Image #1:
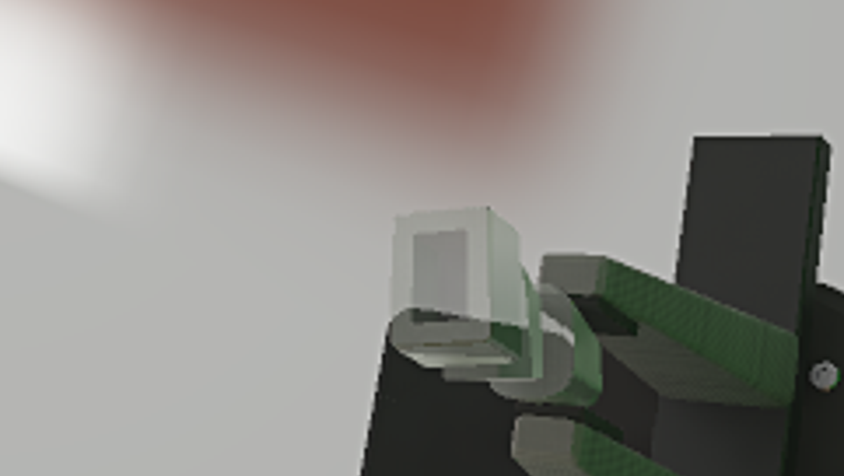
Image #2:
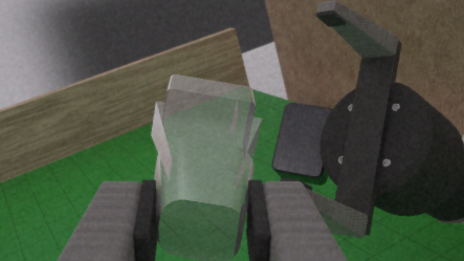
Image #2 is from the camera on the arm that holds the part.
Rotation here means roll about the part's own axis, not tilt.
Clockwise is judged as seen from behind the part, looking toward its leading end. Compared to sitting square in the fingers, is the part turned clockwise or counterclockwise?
Clockwise

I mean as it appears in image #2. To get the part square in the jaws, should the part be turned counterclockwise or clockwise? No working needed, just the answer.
Counterclockwise

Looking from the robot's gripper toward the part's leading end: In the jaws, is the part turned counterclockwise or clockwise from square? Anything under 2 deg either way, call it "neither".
Clockwise
